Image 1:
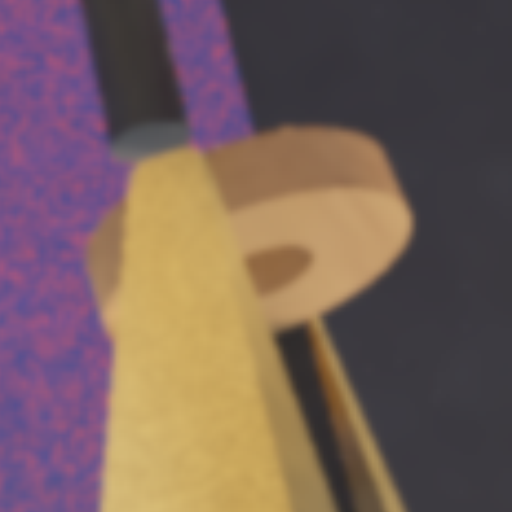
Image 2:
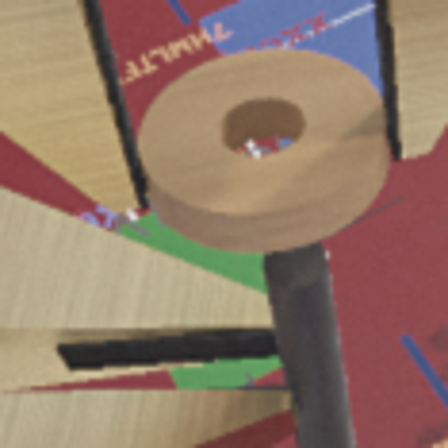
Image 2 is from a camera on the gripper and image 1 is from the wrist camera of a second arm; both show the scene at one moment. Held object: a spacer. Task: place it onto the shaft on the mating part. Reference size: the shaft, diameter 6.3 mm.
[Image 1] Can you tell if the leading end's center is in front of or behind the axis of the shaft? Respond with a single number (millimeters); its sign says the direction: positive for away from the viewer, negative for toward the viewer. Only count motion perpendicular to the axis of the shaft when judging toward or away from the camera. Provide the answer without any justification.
-1.9
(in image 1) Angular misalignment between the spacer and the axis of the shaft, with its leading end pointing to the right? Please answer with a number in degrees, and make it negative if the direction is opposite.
-6
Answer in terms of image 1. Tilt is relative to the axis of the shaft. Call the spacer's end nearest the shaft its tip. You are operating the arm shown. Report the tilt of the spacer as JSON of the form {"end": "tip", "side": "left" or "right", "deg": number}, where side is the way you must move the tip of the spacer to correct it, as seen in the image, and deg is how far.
{"end": "tip", "side": "right", "deg": 6}
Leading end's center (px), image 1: (236, 212)
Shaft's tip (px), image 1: (151, 142)
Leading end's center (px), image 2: (268, 166)
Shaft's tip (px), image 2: (294, 261)
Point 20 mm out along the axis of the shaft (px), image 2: (268, 113)
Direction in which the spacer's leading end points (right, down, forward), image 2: [0.07, 0.79, 0.61]
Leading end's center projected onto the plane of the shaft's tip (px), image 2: (278, 222)
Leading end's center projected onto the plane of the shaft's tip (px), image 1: (212, 116)
